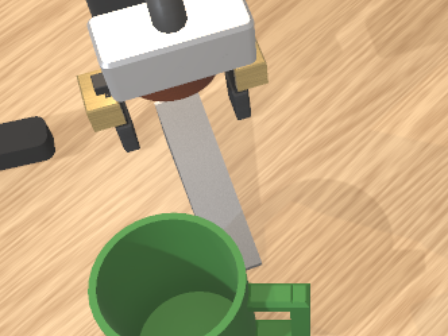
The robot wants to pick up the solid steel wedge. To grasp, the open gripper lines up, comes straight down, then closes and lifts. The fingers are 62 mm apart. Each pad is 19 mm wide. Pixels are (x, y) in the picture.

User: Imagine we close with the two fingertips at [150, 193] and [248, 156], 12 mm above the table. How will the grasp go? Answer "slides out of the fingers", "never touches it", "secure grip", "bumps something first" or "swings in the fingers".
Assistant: secure grip
